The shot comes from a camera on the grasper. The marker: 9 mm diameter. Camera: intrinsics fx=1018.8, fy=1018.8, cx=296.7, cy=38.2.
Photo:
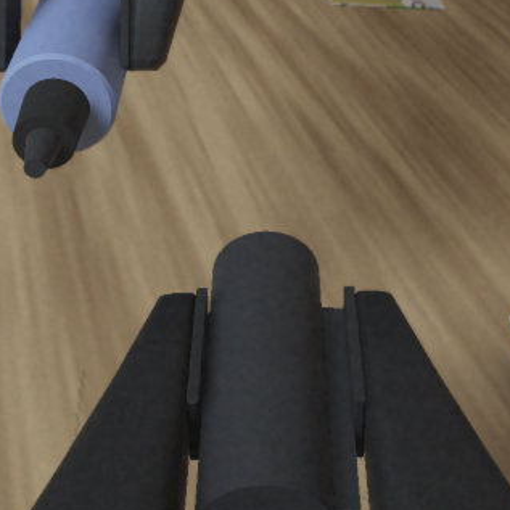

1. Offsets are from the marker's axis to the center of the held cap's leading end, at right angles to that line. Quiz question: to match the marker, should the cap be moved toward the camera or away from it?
Toward it
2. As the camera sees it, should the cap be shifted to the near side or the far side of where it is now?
the near side
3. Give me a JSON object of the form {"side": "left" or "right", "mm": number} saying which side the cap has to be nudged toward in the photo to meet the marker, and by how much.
{"side": "left", "mm": 29.8}
